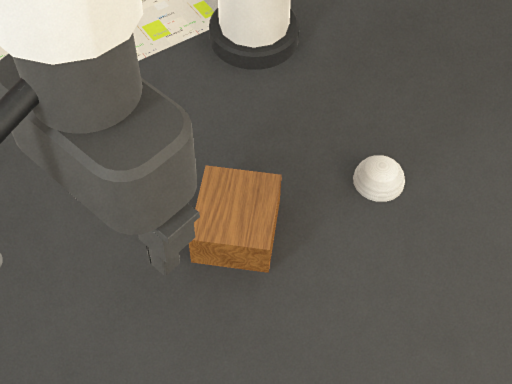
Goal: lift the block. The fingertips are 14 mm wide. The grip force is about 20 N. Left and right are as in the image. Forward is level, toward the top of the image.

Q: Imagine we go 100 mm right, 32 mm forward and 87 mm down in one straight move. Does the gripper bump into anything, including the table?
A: Yes.
